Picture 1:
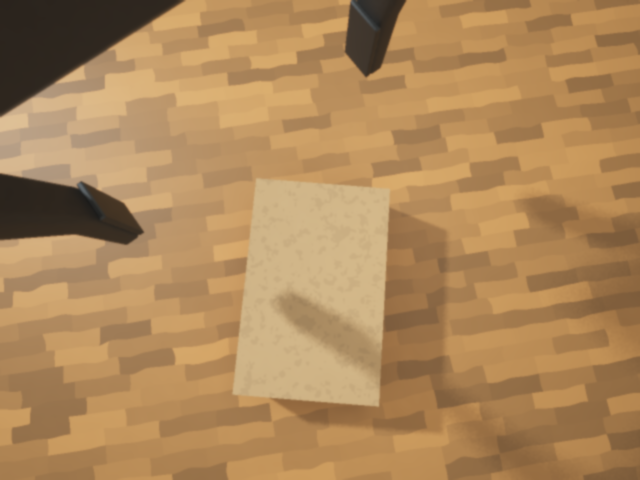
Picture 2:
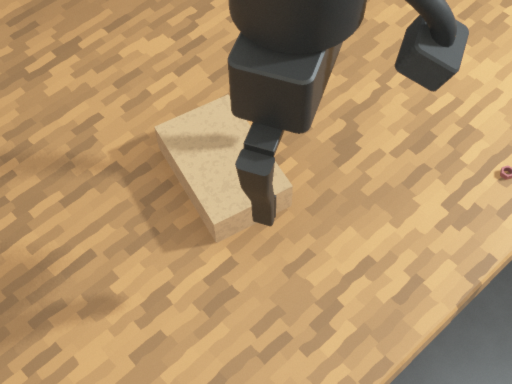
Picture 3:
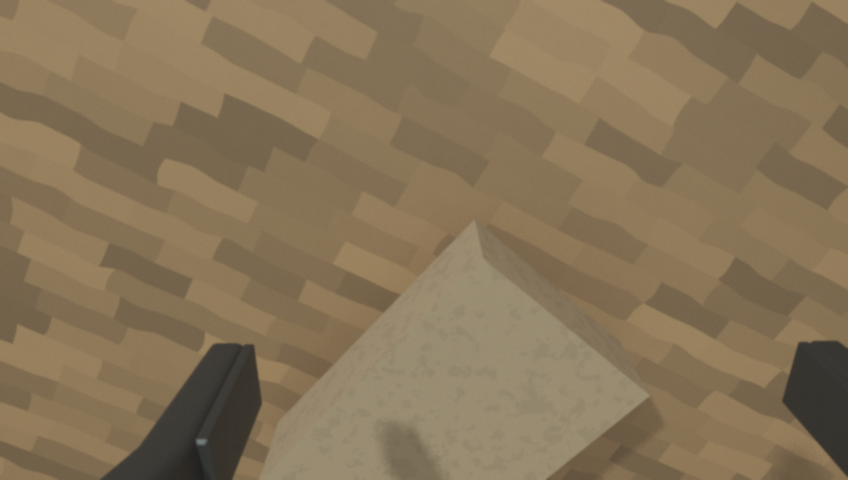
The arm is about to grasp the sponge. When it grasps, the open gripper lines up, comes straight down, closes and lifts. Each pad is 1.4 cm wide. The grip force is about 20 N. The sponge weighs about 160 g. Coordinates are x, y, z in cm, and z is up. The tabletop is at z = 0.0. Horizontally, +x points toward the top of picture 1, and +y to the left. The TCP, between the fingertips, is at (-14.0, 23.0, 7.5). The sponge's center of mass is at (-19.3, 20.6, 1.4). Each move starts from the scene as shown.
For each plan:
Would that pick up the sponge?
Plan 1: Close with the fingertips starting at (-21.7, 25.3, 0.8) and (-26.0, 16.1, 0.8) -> No
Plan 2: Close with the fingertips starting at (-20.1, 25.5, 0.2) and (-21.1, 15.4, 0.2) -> Yes
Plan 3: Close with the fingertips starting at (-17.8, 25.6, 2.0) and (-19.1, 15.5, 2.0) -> Yes
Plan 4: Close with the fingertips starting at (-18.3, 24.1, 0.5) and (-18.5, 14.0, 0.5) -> Yes
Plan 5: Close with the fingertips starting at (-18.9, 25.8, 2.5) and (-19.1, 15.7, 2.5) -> Yes
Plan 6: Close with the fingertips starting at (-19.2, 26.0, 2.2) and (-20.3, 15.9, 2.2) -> Yes
